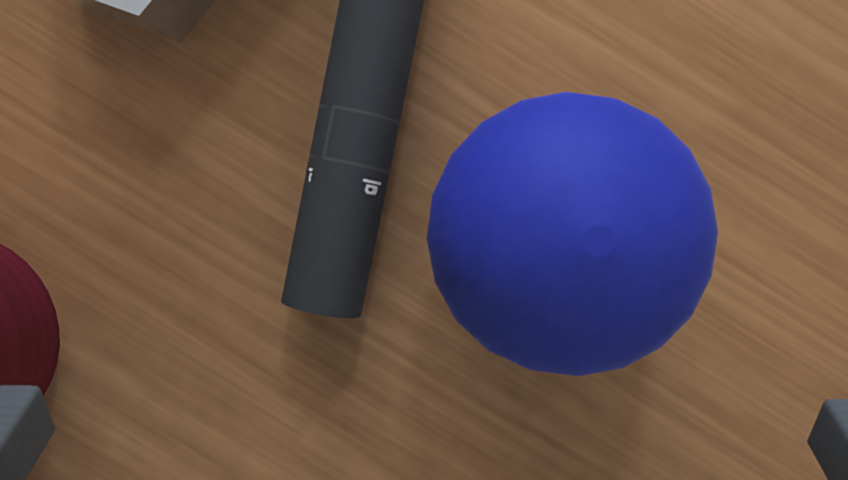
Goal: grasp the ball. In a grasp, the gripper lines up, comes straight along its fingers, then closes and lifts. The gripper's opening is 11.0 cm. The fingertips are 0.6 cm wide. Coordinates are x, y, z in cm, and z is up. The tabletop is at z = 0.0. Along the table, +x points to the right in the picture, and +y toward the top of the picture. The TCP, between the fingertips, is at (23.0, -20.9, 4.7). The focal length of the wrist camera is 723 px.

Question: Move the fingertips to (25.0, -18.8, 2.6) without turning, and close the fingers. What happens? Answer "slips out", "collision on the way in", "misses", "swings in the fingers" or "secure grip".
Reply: secure grip

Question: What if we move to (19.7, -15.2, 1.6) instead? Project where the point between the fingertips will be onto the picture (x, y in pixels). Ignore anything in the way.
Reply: (251, 56)

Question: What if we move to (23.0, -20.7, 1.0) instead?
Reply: (430, 347)

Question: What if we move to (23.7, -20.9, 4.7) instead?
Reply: (479, 414)

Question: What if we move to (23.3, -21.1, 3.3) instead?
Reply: (445, 398)

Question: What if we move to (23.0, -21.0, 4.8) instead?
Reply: (429, 418)
